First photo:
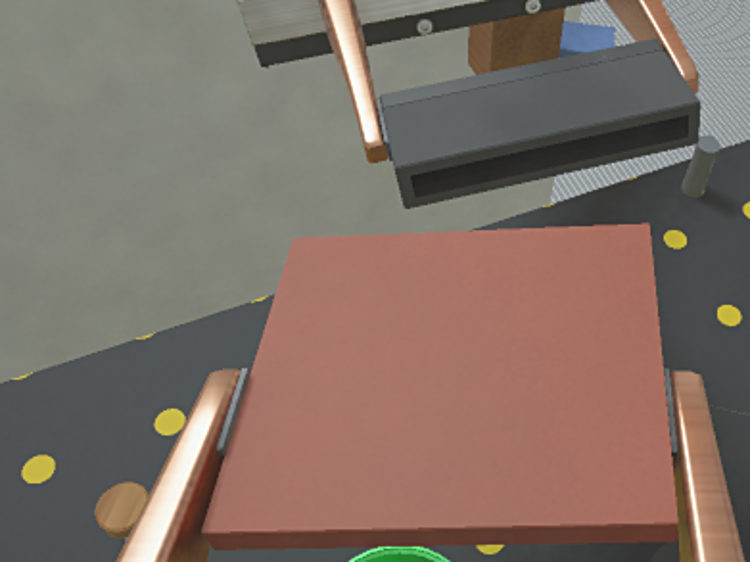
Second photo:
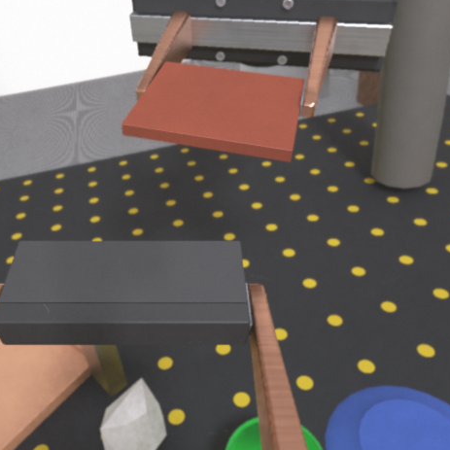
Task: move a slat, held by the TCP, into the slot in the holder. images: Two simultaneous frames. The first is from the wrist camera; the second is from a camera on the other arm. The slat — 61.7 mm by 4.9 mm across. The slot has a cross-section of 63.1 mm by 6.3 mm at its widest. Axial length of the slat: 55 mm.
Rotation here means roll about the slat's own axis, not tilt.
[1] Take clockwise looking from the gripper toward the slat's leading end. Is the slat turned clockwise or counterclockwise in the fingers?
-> Counterclockwise
